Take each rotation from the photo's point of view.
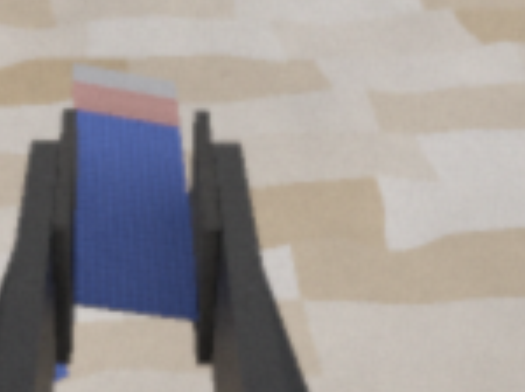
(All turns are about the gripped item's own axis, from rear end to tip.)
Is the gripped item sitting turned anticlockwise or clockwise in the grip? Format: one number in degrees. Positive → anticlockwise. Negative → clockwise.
-15
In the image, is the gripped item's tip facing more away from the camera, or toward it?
Away
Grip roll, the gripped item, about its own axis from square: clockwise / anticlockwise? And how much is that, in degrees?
Clockwise, 15 degrees
